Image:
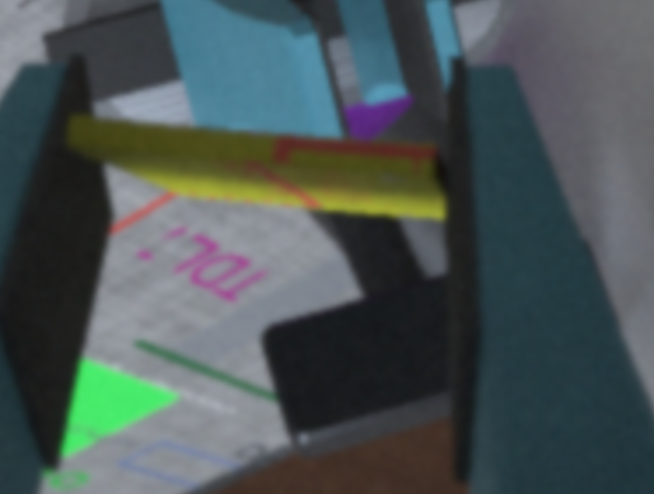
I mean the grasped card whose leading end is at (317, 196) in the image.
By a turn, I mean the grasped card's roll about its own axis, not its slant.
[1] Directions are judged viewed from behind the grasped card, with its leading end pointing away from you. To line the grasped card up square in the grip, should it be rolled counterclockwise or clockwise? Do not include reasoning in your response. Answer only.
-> counterclockwise
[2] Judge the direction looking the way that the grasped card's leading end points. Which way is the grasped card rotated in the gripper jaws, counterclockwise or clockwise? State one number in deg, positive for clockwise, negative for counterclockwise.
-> 4.8
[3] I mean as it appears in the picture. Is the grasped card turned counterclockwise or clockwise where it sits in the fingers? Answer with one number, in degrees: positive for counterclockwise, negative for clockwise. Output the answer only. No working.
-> -4.8
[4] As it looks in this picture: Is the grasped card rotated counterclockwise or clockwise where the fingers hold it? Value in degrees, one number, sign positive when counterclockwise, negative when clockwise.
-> -4.8
